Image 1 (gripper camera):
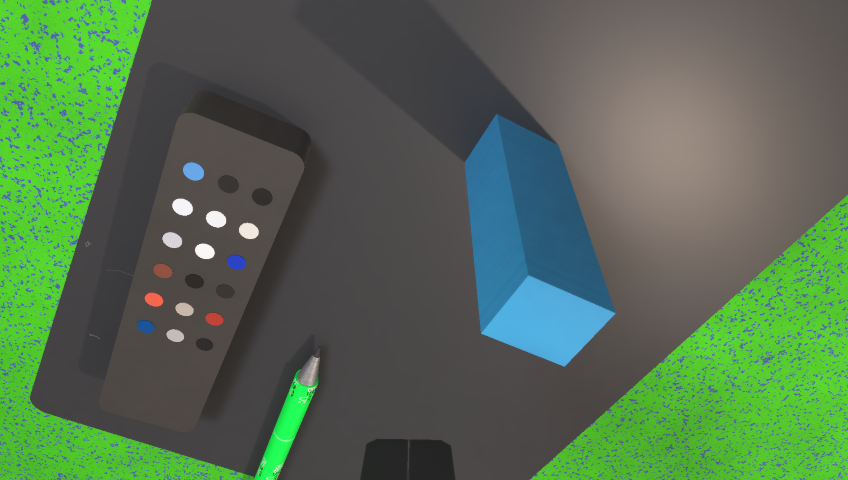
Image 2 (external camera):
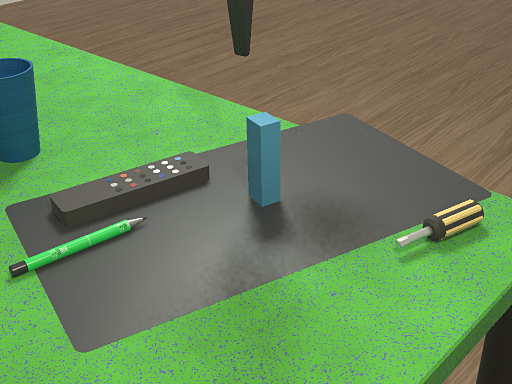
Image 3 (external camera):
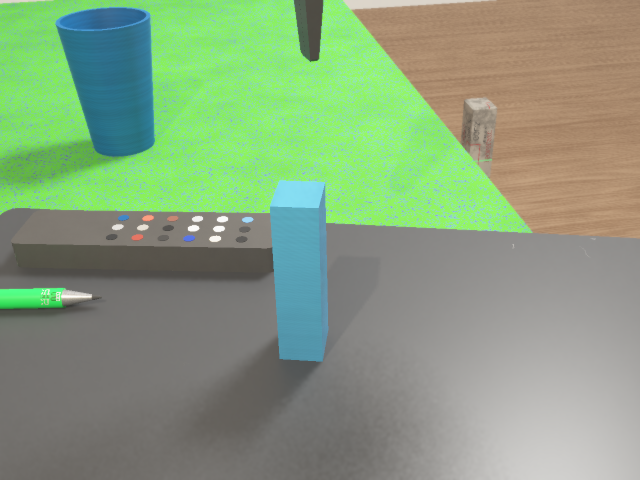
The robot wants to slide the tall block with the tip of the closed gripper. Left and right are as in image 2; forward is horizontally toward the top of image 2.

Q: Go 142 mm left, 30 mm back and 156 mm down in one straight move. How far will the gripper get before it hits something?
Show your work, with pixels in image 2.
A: Path of the gripper's tip: [241, 55] to [109, 212]
Height above the table: 140 mm to -17 mm
After 167 mm, a finger hits the remote at [141, 181].
Answer: About 167 mm
